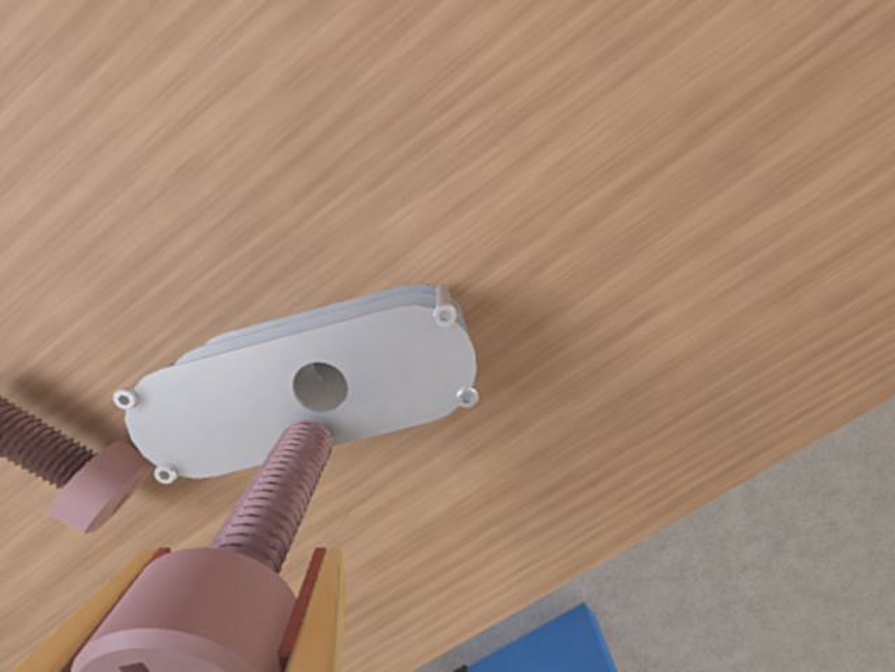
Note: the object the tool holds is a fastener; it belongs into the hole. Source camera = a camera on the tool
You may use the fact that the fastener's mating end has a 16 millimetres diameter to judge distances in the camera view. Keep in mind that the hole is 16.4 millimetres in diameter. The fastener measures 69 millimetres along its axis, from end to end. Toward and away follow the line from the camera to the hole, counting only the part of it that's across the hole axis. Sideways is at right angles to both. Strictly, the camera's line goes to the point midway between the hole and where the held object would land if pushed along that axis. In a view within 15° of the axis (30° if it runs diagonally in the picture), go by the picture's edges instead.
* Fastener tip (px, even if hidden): [308, 440]
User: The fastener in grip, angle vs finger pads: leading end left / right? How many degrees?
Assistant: 0°
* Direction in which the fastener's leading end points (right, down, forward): [0.00, -0.35, 0.94]
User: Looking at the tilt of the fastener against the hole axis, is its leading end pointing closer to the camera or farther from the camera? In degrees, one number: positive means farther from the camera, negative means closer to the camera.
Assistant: -4
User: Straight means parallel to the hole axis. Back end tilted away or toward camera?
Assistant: away
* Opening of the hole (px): [320, 387]
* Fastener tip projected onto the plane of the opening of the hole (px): [308, 439]
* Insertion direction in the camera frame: [-0.03, -0.28, 0.96]
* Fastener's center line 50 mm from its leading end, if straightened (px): [233, 577]
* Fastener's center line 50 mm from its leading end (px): [228, 591]
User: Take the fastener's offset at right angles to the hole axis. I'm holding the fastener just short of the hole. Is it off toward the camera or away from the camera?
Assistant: It's off away from the camera.
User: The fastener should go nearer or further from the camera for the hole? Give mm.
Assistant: Nearer, 17.3 mm.
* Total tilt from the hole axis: 5°
